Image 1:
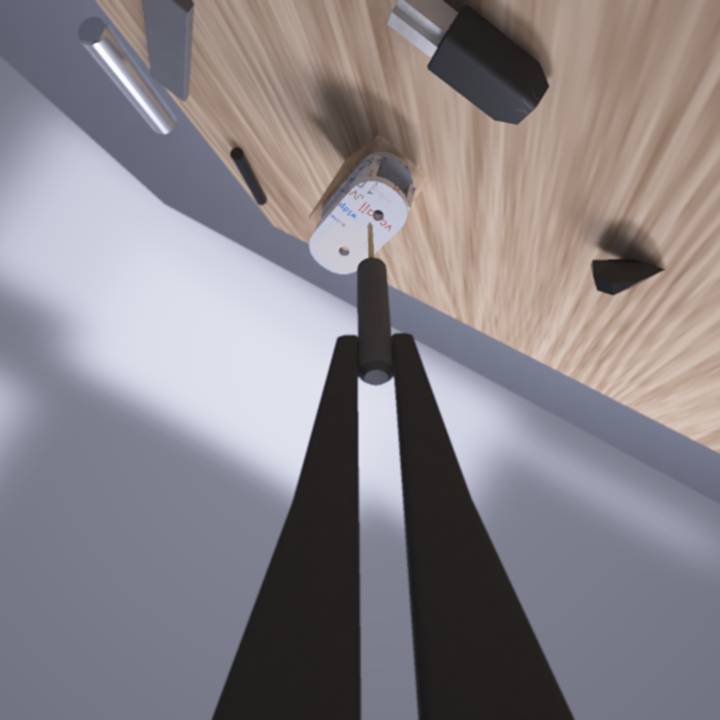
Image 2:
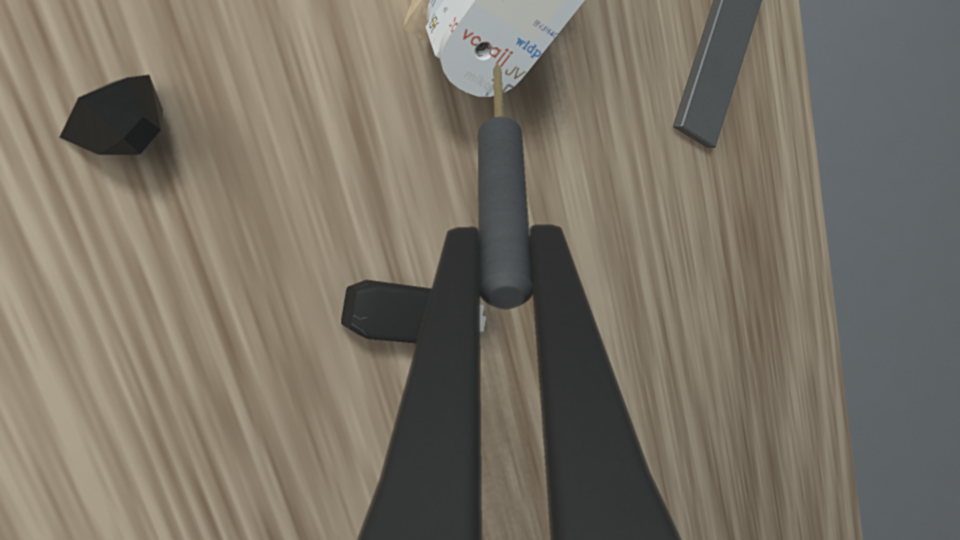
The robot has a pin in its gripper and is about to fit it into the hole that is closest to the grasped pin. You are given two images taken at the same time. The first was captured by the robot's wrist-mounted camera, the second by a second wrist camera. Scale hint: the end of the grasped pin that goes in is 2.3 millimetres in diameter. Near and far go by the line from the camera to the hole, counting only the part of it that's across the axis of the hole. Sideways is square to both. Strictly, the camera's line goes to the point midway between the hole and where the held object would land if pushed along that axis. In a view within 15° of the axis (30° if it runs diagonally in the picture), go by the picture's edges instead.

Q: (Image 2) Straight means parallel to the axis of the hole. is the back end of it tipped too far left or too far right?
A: left
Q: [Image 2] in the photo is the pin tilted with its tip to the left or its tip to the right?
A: right
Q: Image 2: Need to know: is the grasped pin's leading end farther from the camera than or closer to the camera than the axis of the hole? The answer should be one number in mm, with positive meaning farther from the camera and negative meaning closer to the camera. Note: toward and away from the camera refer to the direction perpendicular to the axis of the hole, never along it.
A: 1.3
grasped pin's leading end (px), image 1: (369, 221)
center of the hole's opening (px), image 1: (378, 215)
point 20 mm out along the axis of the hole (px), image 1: (369, 242)
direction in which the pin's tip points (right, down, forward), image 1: [-0.01, -0.72, 0.69]
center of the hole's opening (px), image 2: (483, 50)
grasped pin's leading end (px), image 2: (497, 63)
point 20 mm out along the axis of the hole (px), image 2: (499, 89)
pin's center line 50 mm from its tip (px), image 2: (501, 180)
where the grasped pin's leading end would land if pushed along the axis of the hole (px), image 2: (492, 51)
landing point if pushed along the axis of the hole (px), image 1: (372, 213)
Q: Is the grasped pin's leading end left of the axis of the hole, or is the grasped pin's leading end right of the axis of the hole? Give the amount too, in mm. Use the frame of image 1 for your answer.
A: left, 2.4 mm
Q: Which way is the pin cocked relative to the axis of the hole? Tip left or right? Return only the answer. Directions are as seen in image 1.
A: left
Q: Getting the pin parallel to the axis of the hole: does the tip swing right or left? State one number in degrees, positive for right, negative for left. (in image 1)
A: 11
